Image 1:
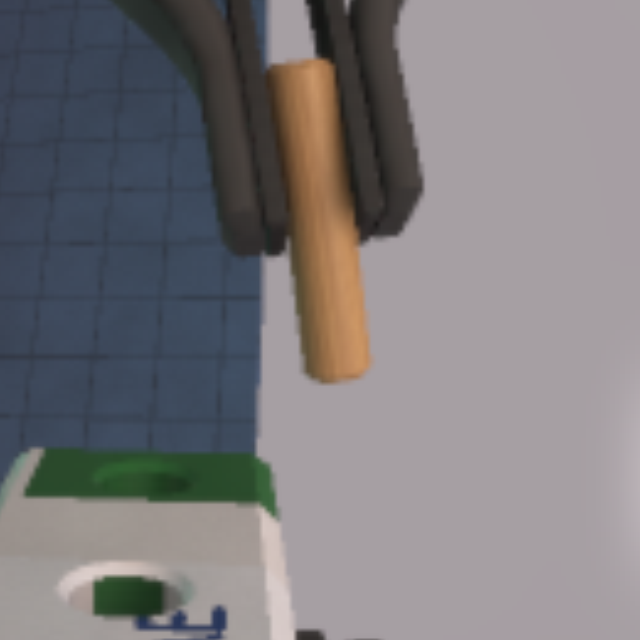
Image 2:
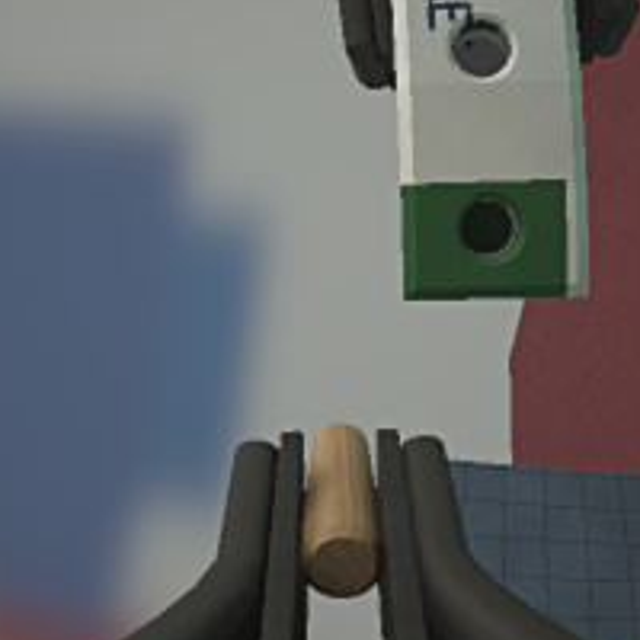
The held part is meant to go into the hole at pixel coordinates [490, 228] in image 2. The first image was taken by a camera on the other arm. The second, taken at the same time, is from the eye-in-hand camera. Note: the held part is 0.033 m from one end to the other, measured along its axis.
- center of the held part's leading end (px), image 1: (338, 376)
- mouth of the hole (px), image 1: (146, 477)
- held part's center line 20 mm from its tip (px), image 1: (315, 190)
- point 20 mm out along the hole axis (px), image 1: (149, 242)
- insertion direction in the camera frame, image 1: [0.01, 0.98, 0.18]
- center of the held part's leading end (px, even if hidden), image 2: (339, 448)
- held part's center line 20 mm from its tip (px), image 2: (341, 507)
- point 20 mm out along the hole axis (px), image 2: (500, 229)
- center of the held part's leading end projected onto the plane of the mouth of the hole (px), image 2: (342, 443)
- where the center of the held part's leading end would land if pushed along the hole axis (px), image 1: (337, 397)
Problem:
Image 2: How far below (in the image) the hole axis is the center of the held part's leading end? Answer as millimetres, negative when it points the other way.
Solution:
28
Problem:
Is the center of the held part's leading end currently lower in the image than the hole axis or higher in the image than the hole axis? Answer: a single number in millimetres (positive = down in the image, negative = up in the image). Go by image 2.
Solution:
28
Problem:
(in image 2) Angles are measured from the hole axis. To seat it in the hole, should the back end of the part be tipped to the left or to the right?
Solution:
left
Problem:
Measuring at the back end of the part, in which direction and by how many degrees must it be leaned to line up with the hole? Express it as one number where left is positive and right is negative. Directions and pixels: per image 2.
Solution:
+9°
